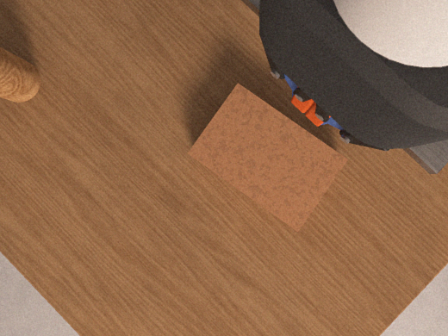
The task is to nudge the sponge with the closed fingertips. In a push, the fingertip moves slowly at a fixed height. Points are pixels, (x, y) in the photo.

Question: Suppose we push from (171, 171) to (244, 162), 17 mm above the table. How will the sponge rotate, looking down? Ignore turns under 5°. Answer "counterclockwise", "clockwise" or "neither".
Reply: clockwise
